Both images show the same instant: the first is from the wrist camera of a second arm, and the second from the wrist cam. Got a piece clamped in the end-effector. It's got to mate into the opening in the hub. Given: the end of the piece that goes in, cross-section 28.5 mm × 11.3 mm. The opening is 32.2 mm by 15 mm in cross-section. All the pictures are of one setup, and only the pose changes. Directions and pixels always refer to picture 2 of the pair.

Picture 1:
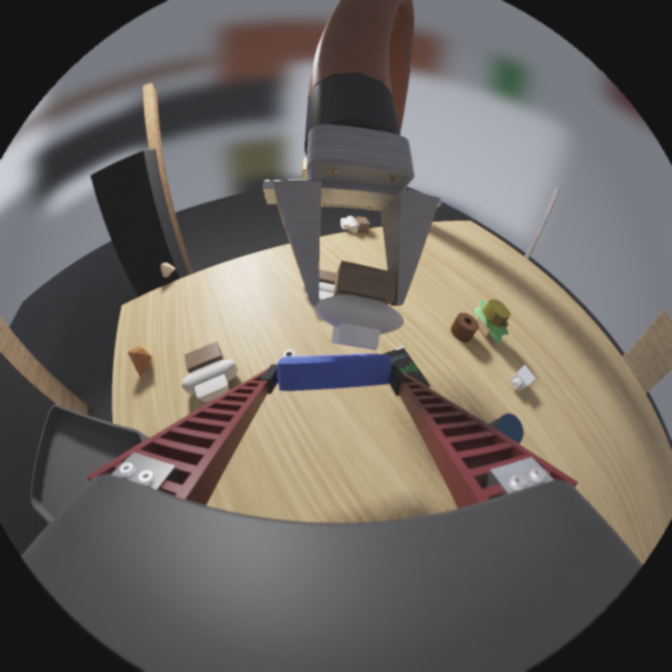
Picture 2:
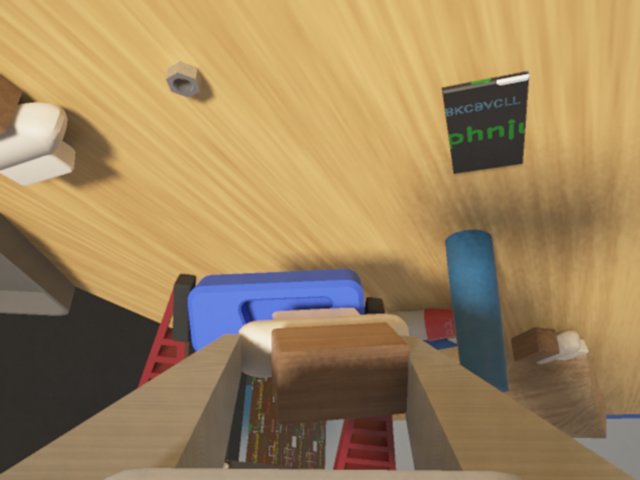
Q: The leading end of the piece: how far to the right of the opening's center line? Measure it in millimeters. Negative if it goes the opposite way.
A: 9
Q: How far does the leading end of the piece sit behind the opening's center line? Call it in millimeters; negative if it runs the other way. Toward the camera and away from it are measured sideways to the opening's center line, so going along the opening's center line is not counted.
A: -2
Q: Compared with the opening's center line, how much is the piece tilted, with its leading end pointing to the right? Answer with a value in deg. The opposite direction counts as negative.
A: -10.4
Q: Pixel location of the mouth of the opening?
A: [287, 320]

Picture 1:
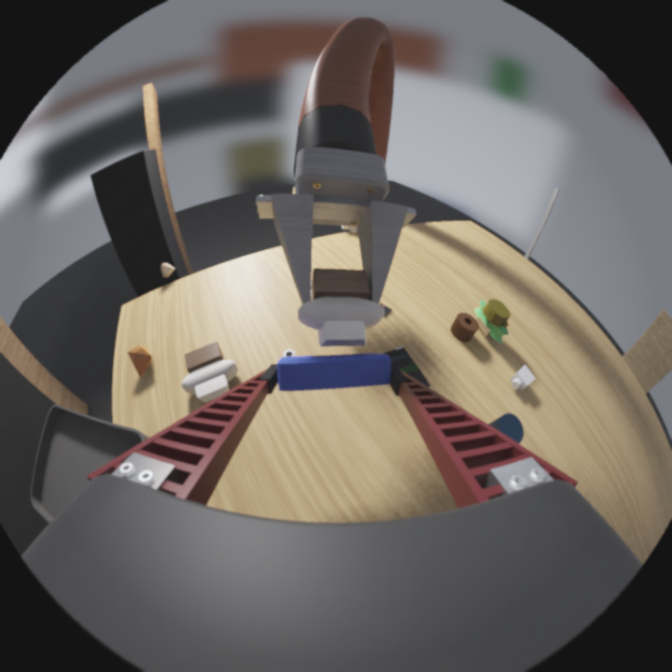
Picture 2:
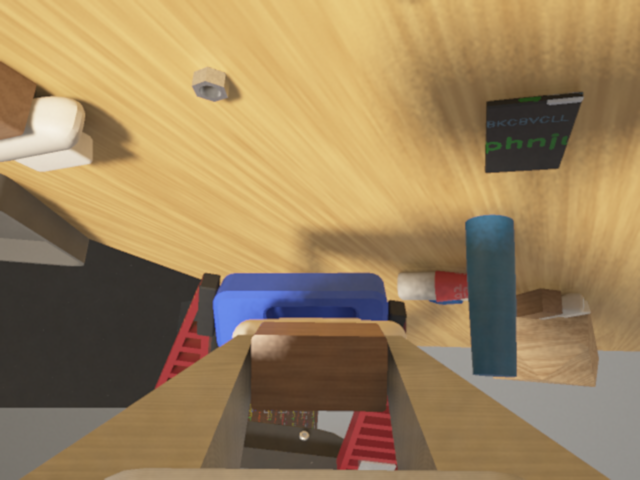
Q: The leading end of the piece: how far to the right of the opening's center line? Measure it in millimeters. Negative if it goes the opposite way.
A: 3
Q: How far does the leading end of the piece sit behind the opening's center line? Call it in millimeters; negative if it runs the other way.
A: -2
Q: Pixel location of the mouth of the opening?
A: [311, 326]

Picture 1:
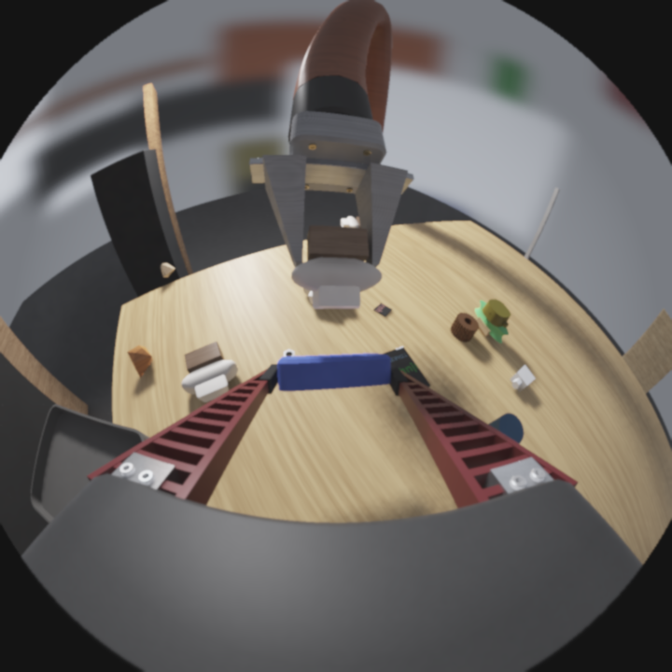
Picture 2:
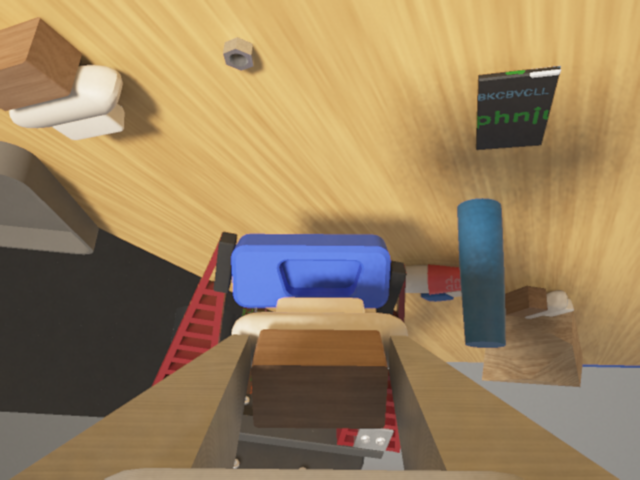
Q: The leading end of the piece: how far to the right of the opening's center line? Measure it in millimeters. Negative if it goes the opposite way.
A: 0
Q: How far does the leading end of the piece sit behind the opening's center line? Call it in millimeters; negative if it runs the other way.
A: 0
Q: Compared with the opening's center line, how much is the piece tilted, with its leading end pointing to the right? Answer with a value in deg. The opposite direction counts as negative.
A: 0.0
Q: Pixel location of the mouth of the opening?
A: [320, 279]

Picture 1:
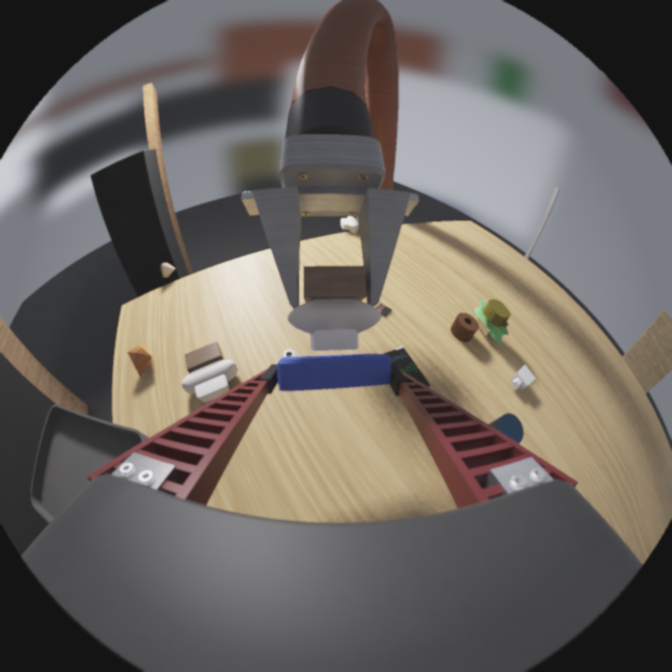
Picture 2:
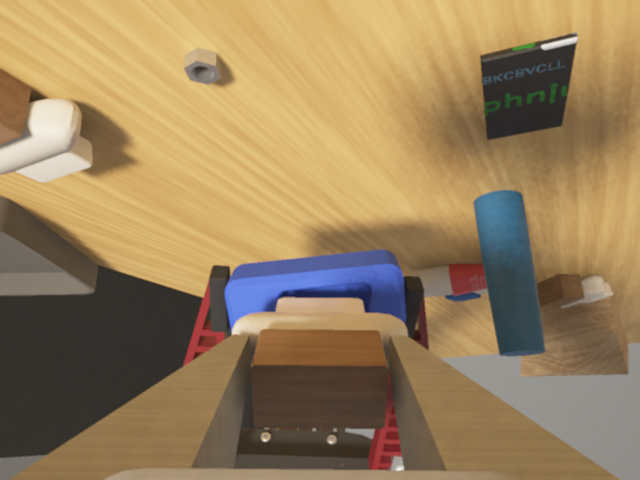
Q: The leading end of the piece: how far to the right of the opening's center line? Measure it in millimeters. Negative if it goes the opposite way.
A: -2
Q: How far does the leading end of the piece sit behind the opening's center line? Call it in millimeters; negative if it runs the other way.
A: 0
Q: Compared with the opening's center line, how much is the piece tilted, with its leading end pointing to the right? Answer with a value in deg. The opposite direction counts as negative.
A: 0.0
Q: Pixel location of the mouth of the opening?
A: [326, 307]
